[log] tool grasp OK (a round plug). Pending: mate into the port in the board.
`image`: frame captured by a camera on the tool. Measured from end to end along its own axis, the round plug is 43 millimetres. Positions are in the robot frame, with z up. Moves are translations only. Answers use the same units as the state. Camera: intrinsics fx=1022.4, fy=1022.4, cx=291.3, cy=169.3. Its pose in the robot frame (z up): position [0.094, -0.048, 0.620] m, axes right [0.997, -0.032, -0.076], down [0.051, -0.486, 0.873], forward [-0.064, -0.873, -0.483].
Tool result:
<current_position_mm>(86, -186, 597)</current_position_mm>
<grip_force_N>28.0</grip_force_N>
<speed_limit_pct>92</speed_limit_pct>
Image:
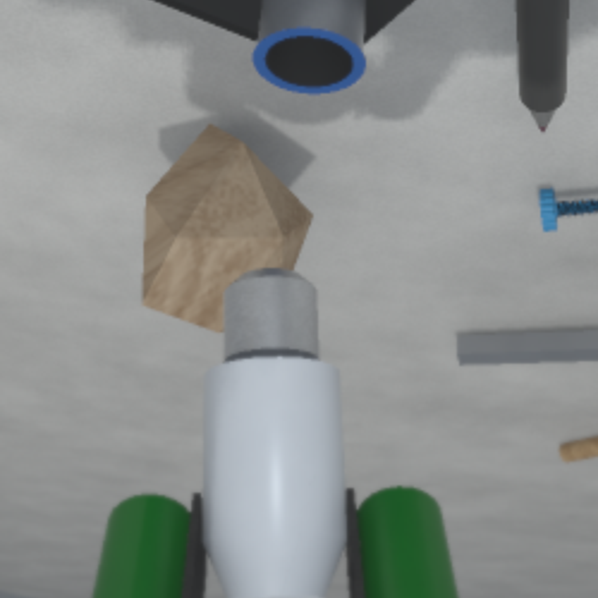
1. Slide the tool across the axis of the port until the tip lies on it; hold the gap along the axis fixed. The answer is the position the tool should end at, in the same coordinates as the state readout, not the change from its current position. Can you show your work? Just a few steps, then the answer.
Now at (86, -186, 597)
Move by (3, 5, 0)
x: 86 + 3 = 89
y: -186 + 5 = -181
z: 597 + 0 = 597
Answer: (89, -181, 597)
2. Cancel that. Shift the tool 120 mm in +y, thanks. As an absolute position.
(86, -66, 597)
